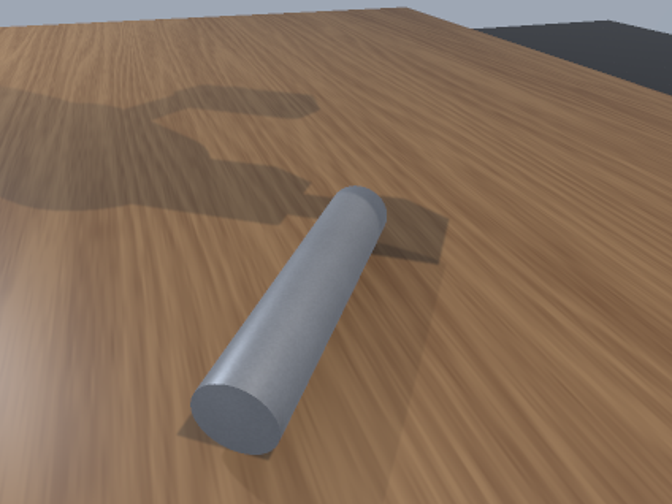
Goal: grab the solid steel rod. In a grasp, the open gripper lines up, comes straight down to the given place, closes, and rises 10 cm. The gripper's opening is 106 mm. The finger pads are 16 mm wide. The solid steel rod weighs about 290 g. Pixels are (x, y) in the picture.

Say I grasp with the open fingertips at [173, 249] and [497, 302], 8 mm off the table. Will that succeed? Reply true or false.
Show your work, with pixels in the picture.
Way in: clear.
The fingers overlap it by 13 mm from their tips.
Width at the pads: 21 mm
Once gripped, the pads press on it head-on.
Weight: about 290 g
Center of mass: [312, 290], 13 mm horizontally from the middle of where it's gripped
The pads can hold that.
Answer: true
